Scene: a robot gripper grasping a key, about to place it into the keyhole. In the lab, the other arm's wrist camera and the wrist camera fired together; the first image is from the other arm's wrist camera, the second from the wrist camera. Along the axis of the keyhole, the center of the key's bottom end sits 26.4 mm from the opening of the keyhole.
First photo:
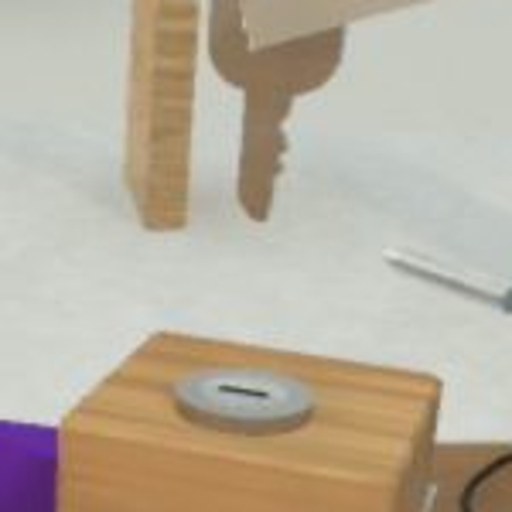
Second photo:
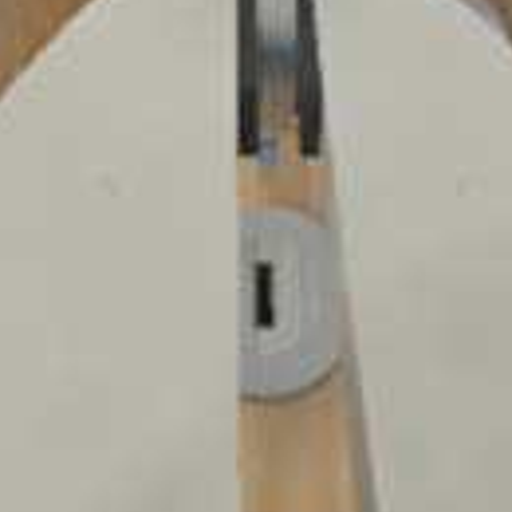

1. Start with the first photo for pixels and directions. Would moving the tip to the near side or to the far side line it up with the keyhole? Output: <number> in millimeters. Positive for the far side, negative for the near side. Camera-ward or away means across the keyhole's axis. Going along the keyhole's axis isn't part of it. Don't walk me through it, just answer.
0.1

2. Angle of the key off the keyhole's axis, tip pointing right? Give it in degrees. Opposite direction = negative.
0
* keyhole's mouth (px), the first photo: [243, 391]
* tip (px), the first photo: [260, 219]
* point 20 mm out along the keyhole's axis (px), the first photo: [255, 262]
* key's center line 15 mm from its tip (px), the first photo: [269, 114]
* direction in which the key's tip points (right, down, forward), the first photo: [-0.05, 0.93, 0.37]
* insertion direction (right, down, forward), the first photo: [-0.05, 0.93, 0.37]
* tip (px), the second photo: [266, 175]
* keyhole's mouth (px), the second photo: [263, 294]
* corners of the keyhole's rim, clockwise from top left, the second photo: [252, 261], [273, 261], [275, 329], [254, 329]
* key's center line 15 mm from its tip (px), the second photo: [269, 89]
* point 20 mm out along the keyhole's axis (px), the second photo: [265, 206]
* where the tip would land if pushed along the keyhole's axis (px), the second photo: [263, 296]
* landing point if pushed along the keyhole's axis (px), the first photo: [245, 392]
